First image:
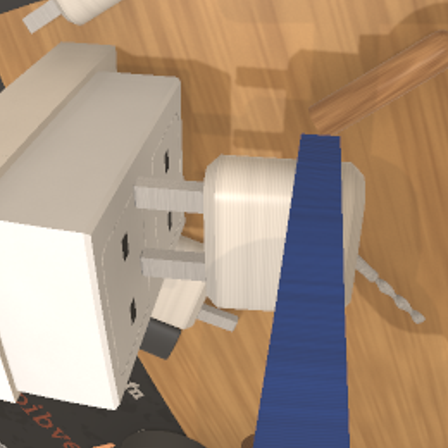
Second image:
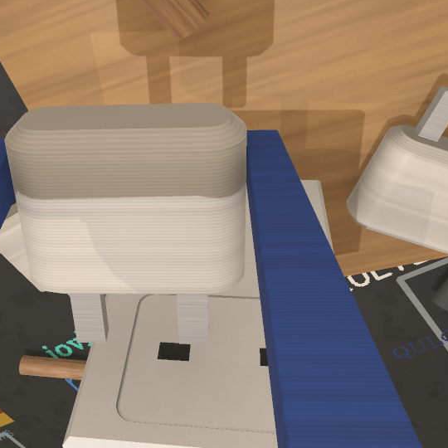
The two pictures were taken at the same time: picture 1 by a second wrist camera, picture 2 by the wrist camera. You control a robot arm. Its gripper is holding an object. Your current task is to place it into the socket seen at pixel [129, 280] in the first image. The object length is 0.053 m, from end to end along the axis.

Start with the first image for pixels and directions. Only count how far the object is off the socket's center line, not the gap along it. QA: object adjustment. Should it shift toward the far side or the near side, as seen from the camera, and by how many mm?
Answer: Far side, 11 mm

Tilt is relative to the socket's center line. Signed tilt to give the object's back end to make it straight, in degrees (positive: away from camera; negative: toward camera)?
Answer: -3°

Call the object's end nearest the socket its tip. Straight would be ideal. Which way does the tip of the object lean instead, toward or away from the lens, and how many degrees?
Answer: Toward the lens, 3°

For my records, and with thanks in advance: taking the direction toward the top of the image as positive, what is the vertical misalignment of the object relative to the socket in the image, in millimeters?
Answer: +14 mm

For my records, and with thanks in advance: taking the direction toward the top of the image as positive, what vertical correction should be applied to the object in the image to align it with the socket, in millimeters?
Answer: -14 mm

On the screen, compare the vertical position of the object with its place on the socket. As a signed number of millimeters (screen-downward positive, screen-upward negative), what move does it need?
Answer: +14 mm
